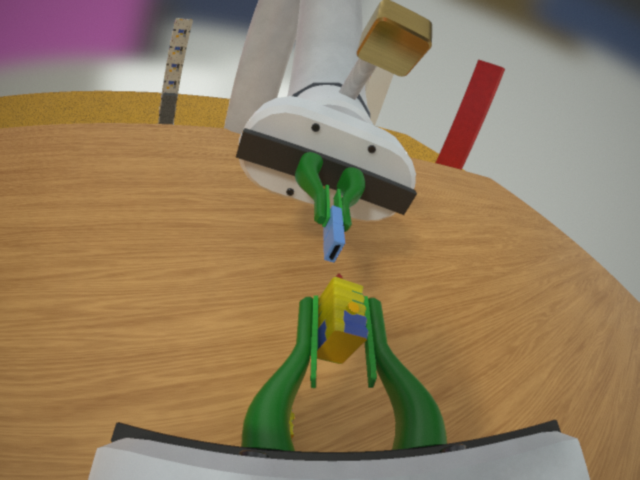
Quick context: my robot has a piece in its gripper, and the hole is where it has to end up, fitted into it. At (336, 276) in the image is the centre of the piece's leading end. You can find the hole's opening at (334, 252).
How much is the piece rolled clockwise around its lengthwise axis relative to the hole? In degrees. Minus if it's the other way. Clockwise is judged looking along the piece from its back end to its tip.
3
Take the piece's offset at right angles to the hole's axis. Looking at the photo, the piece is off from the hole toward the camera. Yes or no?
No
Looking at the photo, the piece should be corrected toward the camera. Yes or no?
Yes
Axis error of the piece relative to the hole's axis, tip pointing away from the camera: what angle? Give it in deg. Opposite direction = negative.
0
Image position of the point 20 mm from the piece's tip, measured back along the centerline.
(337, 320)
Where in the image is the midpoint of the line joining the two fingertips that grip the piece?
(340, 301)
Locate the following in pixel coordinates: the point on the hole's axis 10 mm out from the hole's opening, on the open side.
(335, 269)
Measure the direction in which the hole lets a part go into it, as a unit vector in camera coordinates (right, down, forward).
[0.00, -0.62, 0.79]
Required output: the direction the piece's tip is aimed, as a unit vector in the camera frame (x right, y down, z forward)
[0.01, -0.62, 0.78]
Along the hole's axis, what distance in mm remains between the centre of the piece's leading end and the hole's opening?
12 mm
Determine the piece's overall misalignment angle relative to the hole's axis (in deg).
1
